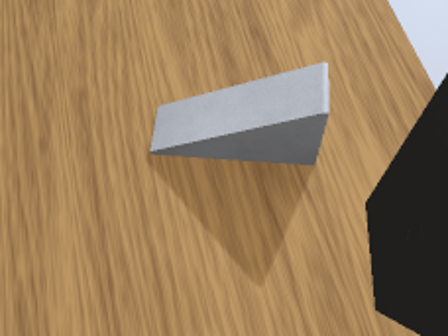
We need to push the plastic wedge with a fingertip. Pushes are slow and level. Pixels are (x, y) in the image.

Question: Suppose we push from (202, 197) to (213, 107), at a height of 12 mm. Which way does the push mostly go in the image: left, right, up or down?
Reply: up

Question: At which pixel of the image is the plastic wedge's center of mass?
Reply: (259, 121)

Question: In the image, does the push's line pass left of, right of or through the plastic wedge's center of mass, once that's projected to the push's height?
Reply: Left of it

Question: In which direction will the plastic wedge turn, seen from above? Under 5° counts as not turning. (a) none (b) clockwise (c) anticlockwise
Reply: b
